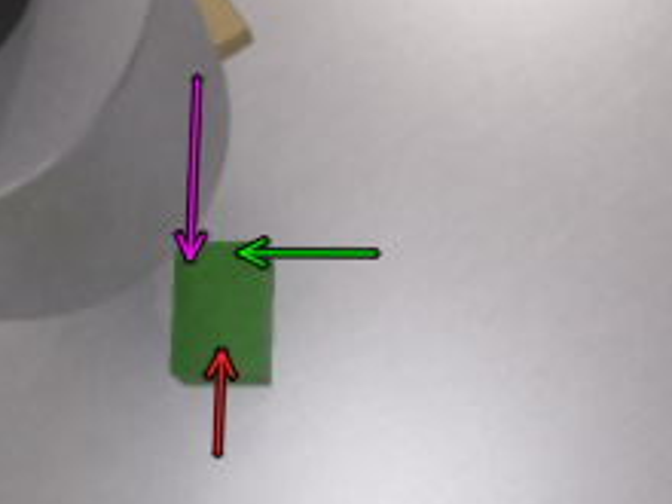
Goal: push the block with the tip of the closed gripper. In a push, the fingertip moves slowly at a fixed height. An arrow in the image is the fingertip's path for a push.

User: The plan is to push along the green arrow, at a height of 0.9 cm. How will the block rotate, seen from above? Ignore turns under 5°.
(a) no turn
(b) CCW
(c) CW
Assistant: b

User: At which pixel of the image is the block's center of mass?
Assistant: (224, 314)

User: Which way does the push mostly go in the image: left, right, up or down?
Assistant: left

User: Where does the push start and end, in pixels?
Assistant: From (375, 253) to (240, 252)
